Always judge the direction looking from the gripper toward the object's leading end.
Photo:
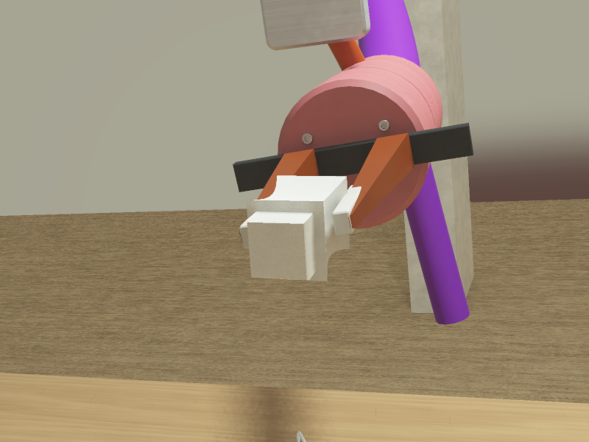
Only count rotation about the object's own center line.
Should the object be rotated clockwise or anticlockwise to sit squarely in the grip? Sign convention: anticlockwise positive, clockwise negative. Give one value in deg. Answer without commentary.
-9
